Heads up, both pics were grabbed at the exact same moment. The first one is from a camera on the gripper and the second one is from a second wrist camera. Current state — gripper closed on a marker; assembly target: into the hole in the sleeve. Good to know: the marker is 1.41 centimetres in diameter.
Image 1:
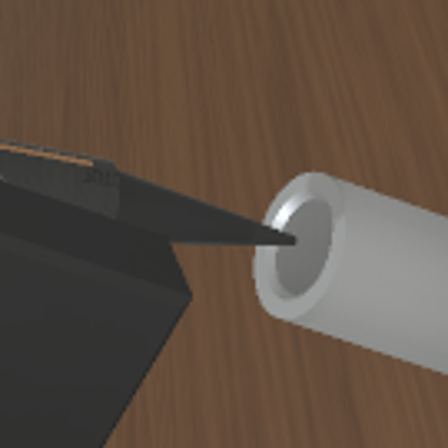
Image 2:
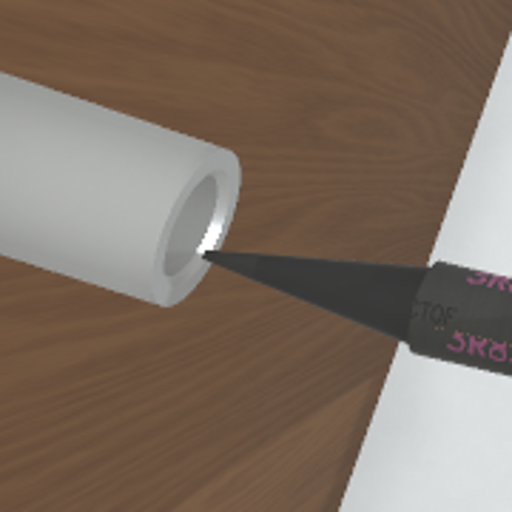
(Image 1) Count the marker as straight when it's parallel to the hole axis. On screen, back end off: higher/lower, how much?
Lower, 7.8°
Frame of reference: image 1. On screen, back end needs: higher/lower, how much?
Higher, 7.8°
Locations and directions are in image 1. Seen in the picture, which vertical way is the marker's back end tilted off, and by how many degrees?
Down, 7.8°
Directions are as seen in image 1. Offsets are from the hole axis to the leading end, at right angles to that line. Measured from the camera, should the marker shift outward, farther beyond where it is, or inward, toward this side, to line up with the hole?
Outward
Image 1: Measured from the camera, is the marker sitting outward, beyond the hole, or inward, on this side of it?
Inward
